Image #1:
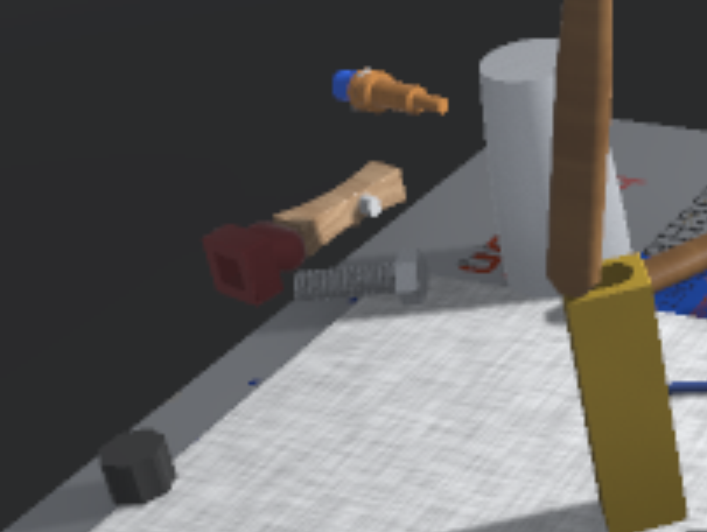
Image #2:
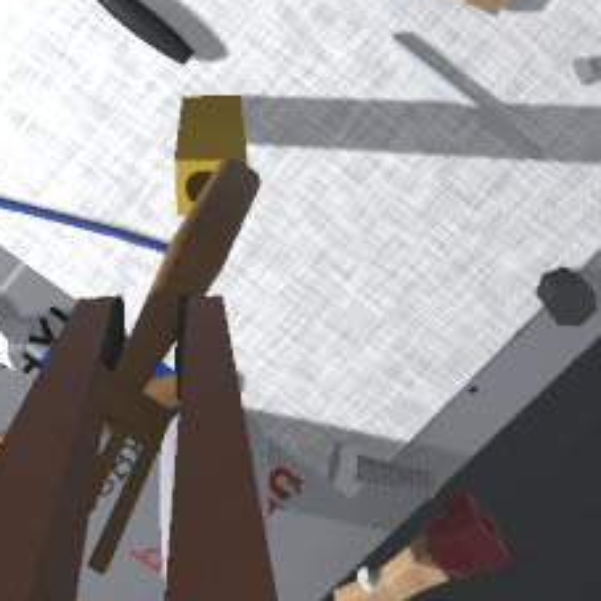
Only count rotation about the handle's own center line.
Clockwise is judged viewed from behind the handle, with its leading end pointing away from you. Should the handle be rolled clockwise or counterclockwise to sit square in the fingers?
counterclockwise
